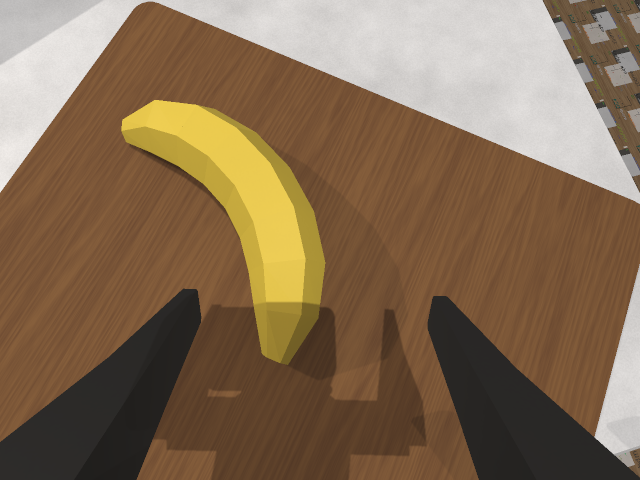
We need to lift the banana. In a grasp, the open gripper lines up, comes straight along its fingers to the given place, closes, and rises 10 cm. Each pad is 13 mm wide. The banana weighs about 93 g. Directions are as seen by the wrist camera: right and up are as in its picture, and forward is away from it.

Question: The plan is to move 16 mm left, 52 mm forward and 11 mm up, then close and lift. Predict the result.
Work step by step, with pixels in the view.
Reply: Open fingertips: (202, 261) and (363, 265)
Their height above the table: 7 mm
Way in: clear.
The fingers overlap it by 28 mm from their tips.
Width at the pads: 35 mm
Once gripped, the pads press on it about 10° from head-on.
Weight: about 93 g
Center of mass: (242, 198)
The pads can hold that.
Answer: It's held firmly, and lifts cleanly.

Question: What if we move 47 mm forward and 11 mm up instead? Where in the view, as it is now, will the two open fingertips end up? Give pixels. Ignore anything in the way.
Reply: (233, 260) and (398, 265)

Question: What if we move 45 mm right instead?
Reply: (336, 304) and (566, 310)

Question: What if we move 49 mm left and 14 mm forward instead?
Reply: (75, 297) and (282, 303)

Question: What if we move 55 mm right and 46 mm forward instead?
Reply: (354, 286) and (520, 291)
